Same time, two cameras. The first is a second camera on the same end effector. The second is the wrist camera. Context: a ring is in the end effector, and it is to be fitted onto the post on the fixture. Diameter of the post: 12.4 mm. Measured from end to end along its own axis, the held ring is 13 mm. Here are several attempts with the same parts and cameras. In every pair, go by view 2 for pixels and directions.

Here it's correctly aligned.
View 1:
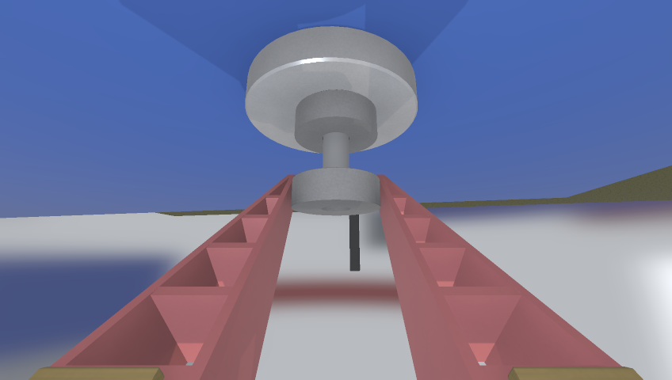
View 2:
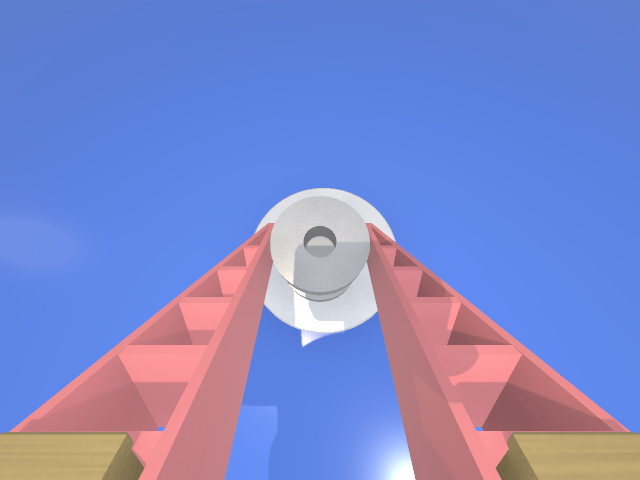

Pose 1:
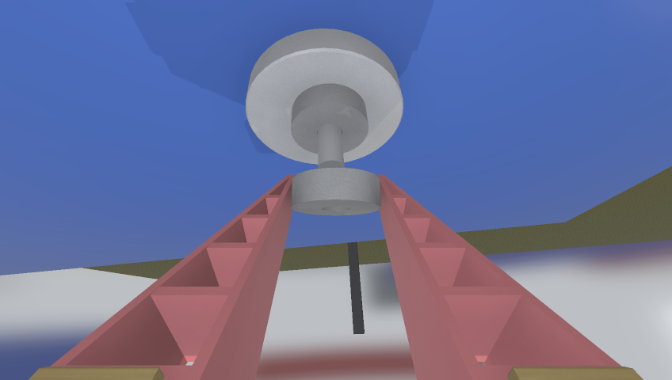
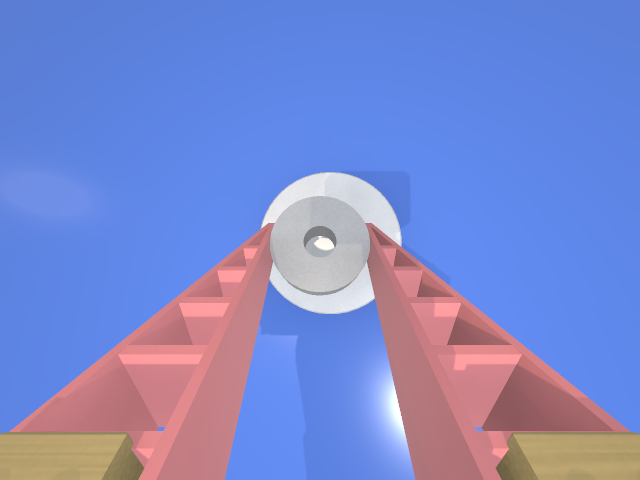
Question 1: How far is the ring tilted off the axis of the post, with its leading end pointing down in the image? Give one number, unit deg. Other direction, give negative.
+13
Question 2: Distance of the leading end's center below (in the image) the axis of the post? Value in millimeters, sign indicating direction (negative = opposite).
0
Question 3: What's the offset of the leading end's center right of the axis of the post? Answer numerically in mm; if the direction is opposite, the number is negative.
-2
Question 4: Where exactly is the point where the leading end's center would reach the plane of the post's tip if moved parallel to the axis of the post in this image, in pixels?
(320, 250)
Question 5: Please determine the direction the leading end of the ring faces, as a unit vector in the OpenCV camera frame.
[0.00, 0.30, 0.95]
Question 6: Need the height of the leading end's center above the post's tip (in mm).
8 mm

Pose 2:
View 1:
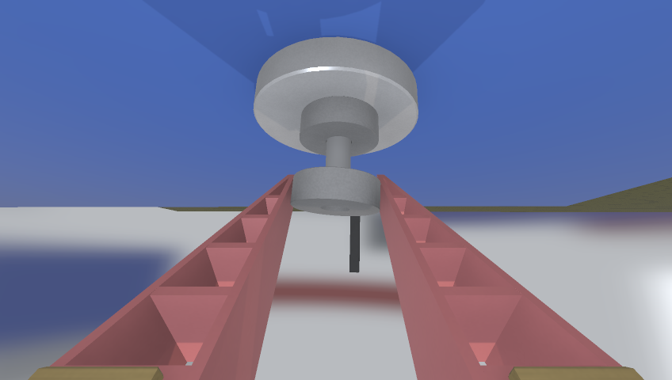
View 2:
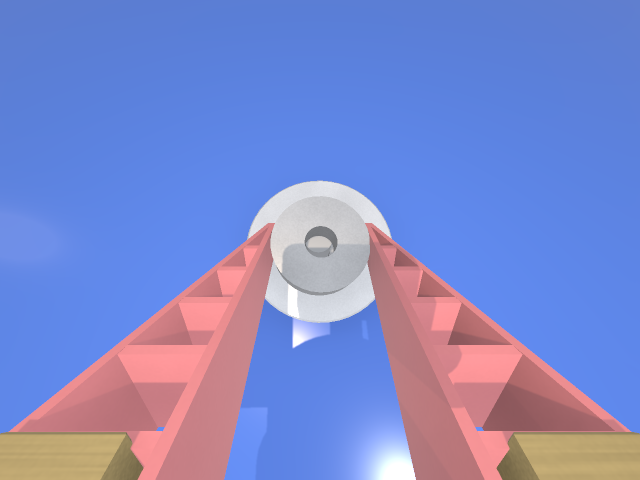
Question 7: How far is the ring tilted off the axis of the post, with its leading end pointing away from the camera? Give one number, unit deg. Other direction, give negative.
0
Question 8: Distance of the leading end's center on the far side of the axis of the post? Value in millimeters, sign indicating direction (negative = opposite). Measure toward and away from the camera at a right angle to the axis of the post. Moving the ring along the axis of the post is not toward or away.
-5
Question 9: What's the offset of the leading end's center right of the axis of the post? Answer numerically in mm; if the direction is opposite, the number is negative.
+1
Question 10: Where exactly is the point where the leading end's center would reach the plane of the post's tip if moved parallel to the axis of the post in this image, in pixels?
(318, 250)
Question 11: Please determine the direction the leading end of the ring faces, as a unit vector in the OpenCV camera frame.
[-0.07, 0.29, 0.95]
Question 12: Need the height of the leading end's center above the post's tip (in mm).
1 mm

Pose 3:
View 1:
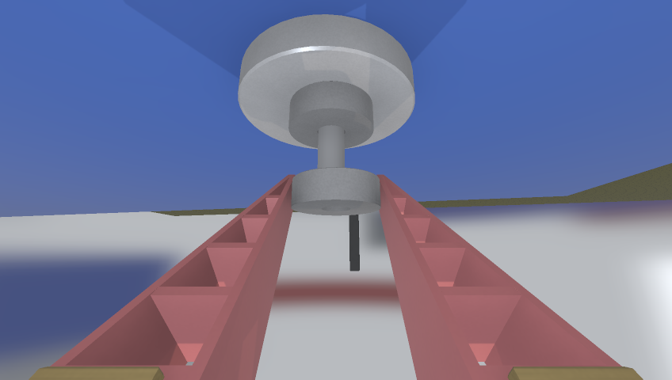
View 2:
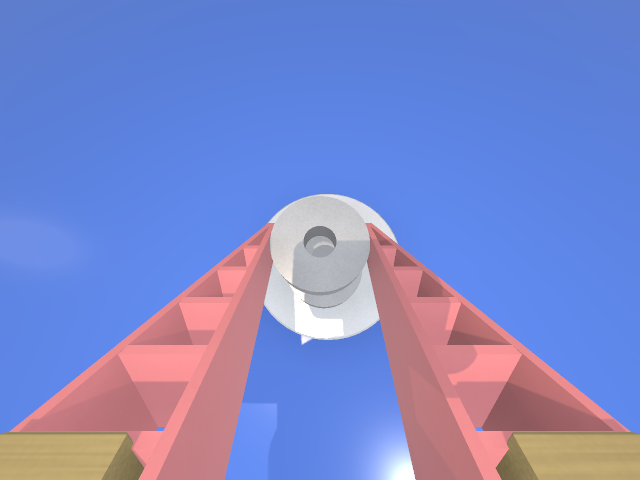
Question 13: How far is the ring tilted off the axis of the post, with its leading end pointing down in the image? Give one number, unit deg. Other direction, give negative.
0
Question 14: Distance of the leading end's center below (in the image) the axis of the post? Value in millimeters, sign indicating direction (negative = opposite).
-3
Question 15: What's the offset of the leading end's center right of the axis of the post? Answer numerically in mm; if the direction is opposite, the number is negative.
-2
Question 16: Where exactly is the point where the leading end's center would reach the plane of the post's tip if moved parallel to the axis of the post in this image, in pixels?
(320, 251)
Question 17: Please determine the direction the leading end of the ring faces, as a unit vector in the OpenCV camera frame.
[0.00, 0.30, 0.95]
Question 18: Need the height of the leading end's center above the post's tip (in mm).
2 mm
